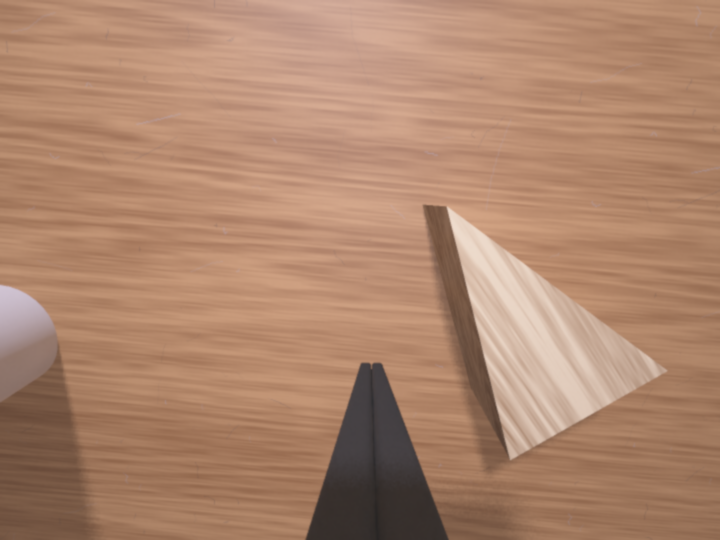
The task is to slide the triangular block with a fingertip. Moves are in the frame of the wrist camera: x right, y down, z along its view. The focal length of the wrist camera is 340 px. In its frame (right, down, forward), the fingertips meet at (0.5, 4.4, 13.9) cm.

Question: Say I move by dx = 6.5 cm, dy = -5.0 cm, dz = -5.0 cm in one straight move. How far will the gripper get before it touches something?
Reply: About 3.7 cm

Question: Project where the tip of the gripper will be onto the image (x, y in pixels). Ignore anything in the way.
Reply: (626, 247)

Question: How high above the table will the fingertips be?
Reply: 4.7 cm

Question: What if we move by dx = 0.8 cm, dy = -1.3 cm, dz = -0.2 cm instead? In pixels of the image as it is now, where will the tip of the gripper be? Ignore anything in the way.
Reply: (390, 346)

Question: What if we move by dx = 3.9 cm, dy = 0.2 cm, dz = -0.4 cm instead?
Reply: (469, 385)
